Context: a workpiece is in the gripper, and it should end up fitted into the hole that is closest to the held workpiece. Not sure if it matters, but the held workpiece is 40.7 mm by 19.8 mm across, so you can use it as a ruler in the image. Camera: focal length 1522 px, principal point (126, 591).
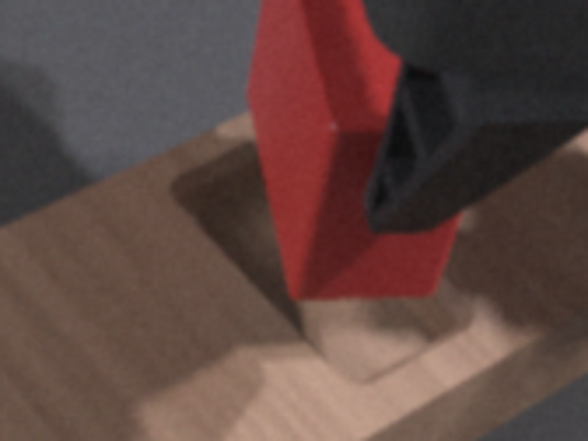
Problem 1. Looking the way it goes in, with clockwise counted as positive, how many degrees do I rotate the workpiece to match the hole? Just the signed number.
-29.5
